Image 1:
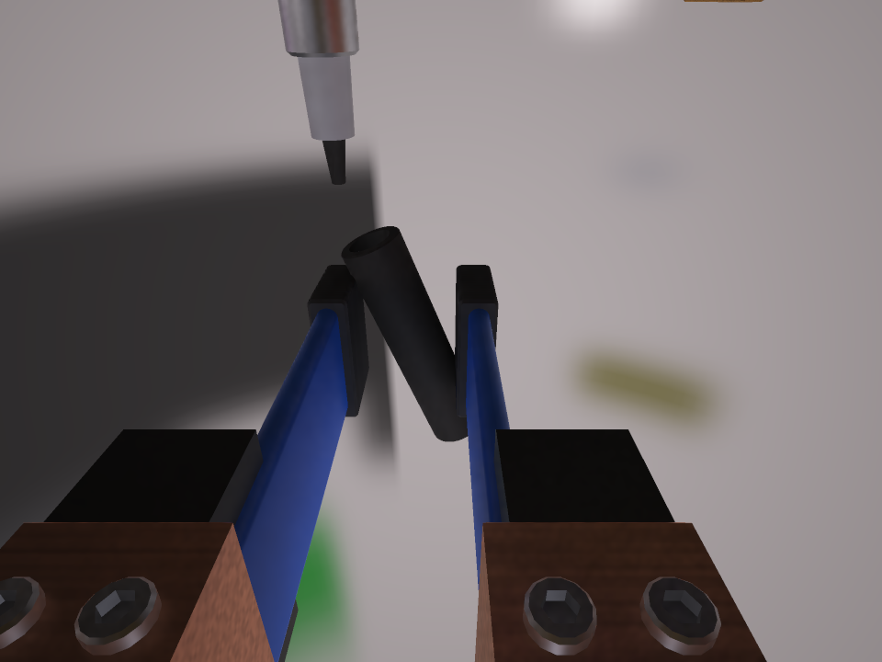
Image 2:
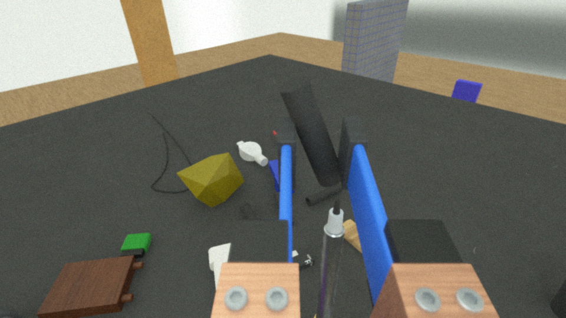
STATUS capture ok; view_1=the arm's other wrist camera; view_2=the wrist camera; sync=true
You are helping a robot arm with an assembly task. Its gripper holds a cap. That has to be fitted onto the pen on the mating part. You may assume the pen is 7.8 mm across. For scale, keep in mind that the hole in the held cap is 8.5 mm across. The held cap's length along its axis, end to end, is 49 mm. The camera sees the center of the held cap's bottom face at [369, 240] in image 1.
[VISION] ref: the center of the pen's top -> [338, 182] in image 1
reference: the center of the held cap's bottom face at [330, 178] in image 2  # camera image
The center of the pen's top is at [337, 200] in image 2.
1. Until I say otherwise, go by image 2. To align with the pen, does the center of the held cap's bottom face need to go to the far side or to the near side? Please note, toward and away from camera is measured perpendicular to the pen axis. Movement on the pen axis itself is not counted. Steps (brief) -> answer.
Image 2: leading end at [330, 178], pen at [337, 200]
Image 1: leading end at [369, 240], pen at [338, 182]
Let g be the gap along the axis, d the offset away from image 2's camera, and s the offset to the right in image 2
s ≈ -4.4 mm
In image 2 it looks 9.9 mm out along the axis: 0.75 g + 0.66 d + 0.01 s = 9.9
In image 1 it looks 10.8 mm out along the axis: 0.96 g - 0.29 d = 10.8
Solving: g = 11.8 mm, d = 1.7 mm
=> near side
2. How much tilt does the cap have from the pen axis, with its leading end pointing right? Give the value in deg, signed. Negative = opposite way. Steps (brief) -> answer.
Leading end at [330, 178]
30 mm back along its center line: [310, 125]
If it were straight, that would be at [336, 120]
The difference has a component of 25.1 px left
At about 2.46 px/mm, that's 25.1 / 2.46 = 10.2 mm
Its tail end leans asin(10.2 / 30) = 20° that way, so its leading end points right
=> 20
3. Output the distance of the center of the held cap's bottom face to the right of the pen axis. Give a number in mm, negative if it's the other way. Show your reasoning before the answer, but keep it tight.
Leading end at [330, 178], pen at [337, 200]
Gap along the axis ≈ 11.8 mm
Pushed straight on, it lands at [328, 197]
Its miss has a component of 9.2 px left
Scale that way ≈ 2.09 px/mm
Offset = 9.2 / 2.09 = 4.4 mm
=> -4.4
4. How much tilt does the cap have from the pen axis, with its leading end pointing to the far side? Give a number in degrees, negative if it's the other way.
6
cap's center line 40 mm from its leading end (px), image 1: [443, 394]
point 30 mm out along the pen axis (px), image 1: [356, 328]
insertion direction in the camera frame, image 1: [0.00, -0.82, -0.57]
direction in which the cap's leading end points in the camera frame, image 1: [-0.35, -0.79, -0.51]
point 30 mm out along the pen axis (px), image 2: [344, 147]
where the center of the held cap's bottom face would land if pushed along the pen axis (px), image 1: [363, 178]
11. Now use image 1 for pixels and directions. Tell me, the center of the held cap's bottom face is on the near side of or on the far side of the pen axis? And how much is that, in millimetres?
far side, 1.8 mm
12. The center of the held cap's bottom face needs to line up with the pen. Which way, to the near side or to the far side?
near side
